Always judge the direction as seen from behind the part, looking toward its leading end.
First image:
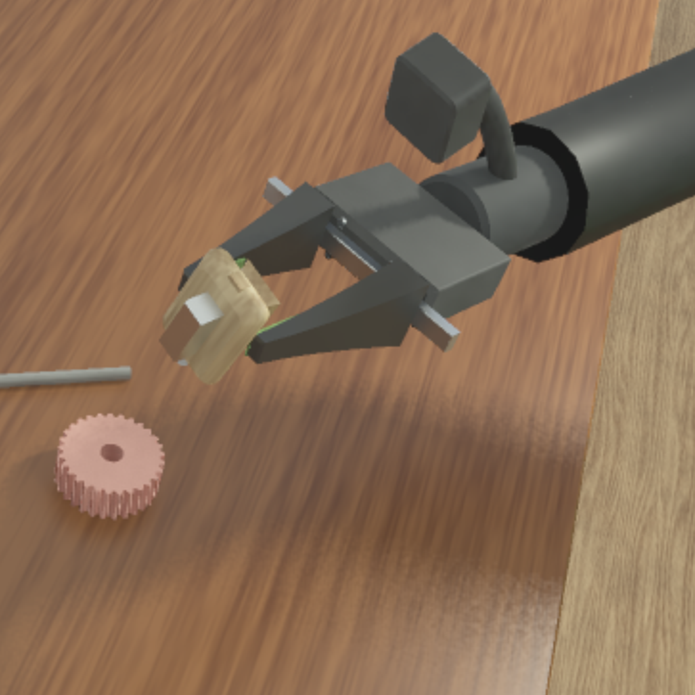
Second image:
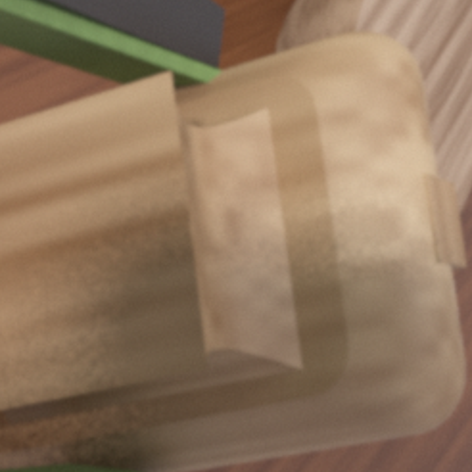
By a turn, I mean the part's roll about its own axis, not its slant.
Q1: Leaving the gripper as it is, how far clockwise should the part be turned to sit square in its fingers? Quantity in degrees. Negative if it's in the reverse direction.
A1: 16
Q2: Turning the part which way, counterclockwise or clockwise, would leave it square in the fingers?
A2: Clockwise
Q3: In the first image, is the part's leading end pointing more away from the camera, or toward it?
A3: Toward
